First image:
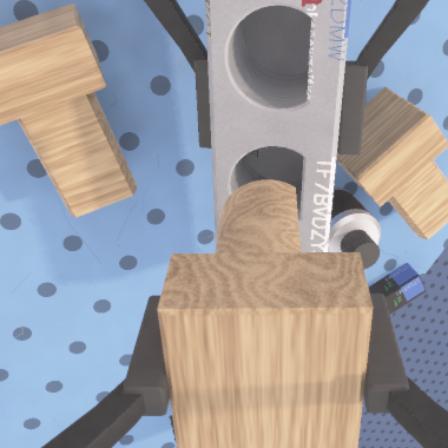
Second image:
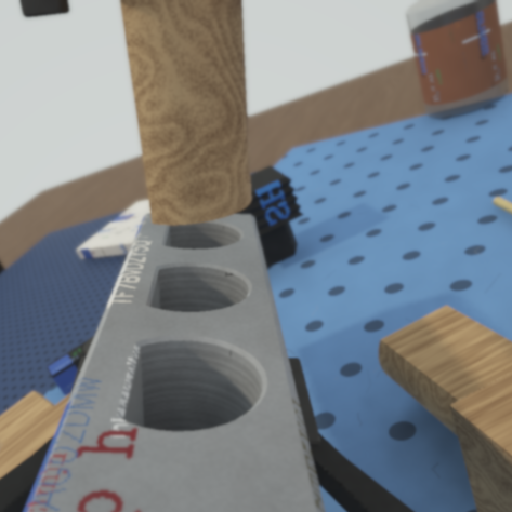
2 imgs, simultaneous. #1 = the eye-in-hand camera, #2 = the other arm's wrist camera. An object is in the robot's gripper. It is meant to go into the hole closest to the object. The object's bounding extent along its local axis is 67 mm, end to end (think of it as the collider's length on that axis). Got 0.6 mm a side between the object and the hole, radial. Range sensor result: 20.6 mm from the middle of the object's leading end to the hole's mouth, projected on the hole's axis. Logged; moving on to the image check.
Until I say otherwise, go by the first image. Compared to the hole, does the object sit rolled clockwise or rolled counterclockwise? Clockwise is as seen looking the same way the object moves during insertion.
counterclockwise
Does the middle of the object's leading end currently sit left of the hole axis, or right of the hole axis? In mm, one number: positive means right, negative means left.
-0.1
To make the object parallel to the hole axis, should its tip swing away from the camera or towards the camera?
towards
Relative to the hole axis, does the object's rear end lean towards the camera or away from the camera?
towards
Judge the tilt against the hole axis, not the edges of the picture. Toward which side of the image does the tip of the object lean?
Left
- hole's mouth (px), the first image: (274, 188)
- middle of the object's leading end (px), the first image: (267, 222)
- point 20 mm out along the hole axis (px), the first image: (268, 222)
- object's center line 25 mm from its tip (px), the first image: (267, 270)
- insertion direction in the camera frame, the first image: [0.09, -0.58, 0.81]
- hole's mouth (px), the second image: (189, 284)
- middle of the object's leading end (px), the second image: (190, 202)
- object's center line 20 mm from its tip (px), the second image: (180, 111)
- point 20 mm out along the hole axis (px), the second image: (189, 205)
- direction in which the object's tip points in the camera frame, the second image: [0.10, 0.86, 0.50]
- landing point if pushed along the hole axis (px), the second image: (189, 284)
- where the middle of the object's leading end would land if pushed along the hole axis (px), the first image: (274, 188)
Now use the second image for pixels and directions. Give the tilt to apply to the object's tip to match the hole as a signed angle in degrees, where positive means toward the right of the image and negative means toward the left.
-6°
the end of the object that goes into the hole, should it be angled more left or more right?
left
